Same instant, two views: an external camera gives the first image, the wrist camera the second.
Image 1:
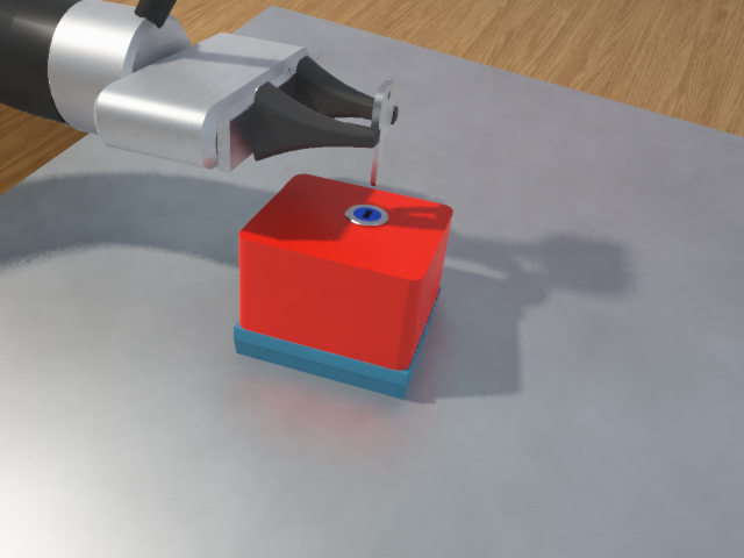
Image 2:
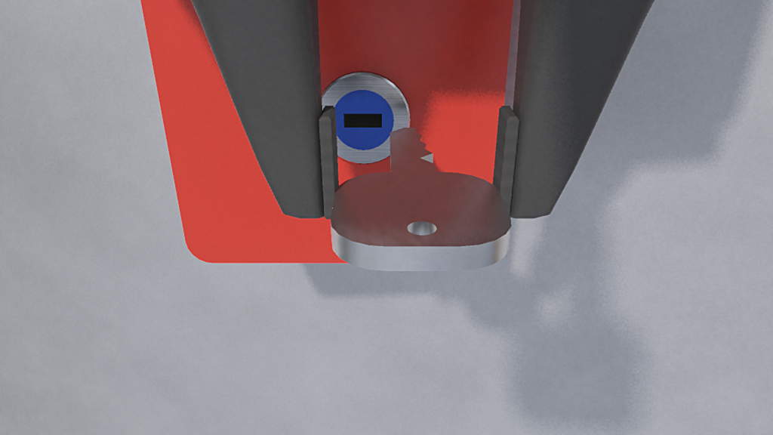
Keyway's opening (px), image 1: (367, 214)
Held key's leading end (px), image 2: (409, 133)
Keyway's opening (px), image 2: (362, 120)
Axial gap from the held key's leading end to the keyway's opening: 11.3 mm
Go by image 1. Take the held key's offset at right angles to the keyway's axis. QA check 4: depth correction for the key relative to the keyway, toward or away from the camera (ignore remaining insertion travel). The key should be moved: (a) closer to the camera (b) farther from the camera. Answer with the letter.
a
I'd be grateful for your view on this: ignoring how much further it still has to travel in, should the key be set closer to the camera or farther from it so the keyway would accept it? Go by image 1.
closer
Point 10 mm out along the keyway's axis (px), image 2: (361, 134)
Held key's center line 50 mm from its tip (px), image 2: (423, 255)
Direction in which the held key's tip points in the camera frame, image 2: [-0.01, -0.46, 0.89]
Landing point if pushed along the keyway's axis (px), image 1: (372, 205)
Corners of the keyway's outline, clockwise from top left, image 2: (343, 113), (381, 113), (382, 127), (344, 127)
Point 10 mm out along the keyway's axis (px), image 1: (369, 196)
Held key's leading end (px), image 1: (374, 185)
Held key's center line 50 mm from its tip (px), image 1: (386, 85)
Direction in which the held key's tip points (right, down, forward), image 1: [-0.11, 0.83, 0.54]
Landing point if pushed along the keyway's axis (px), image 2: (407, 118)
